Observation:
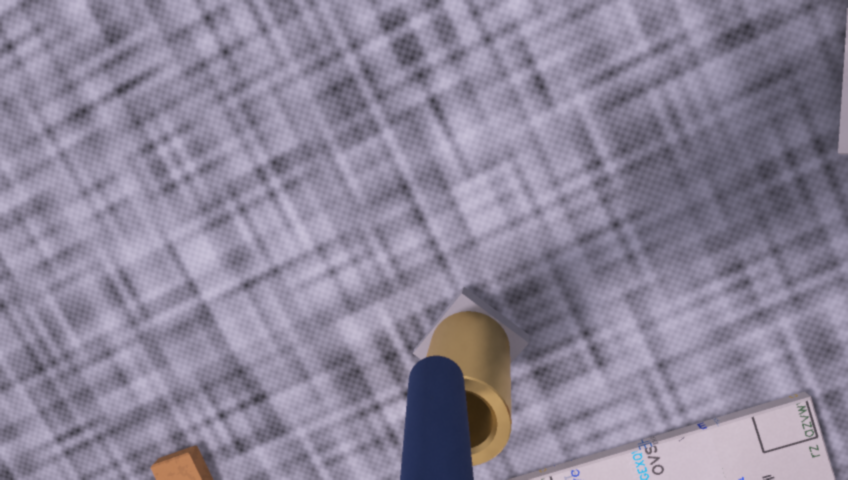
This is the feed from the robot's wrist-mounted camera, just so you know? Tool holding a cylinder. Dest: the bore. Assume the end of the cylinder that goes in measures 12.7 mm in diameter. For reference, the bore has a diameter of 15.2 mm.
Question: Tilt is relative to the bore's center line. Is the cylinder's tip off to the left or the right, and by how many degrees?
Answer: The left, 6.4°
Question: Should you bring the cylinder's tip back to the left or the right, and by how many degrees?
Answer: The right, 6.4°
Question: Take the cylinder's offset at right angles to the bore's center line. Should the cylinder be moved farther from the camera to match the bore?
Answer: Yes
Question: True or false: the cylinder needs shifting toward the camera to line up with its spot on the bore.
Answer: False
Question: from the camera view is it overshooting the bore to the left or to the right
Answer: to the left
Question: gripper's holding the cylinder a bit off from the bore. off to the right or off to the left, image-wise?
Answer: to the left
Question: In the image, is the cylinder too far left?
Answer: Yes
